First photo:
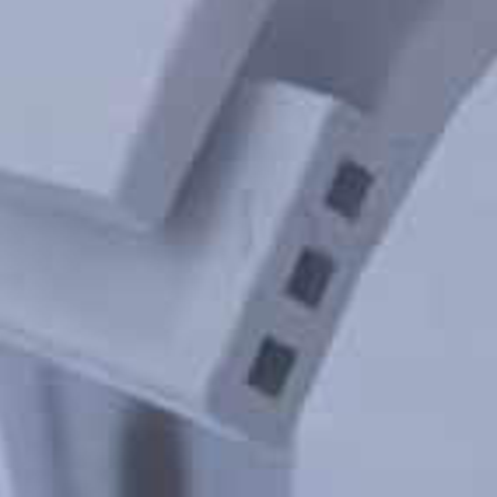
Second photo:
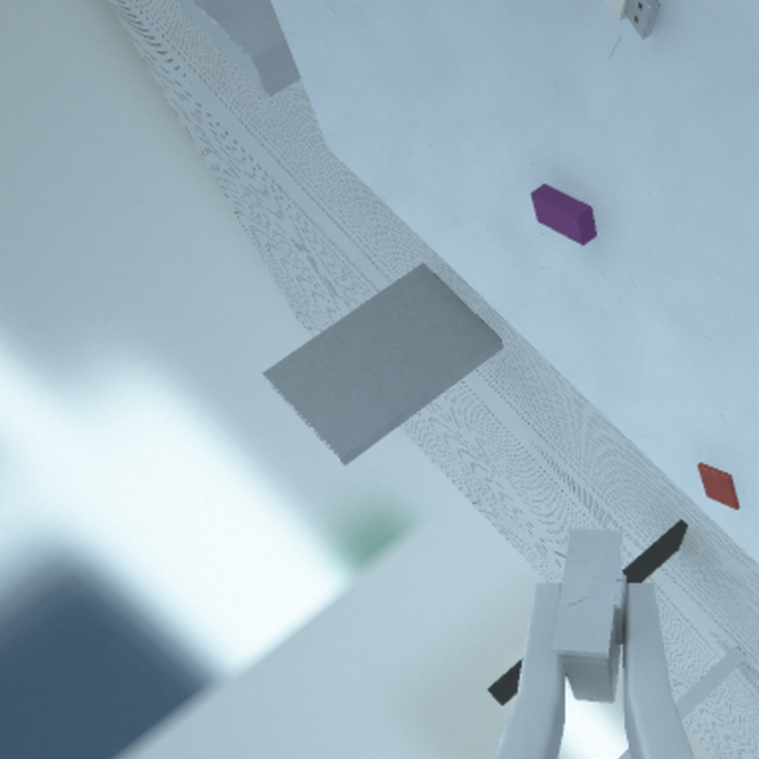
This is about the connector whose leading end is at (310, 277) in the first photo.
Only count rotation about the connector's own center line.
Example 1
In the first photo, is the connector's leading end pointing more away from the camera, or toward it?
toward
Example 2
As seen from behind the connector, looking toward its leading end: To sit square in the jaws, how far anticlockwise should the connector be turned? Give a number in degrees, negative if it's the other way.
7
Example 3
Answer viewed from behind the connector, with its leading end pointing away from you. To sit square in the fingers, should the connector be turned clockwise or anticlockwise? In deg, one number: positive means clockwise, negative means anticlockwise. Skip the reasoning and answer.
-7
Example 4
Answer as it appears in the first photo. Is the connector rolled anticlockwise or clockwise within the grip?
anticlockwise
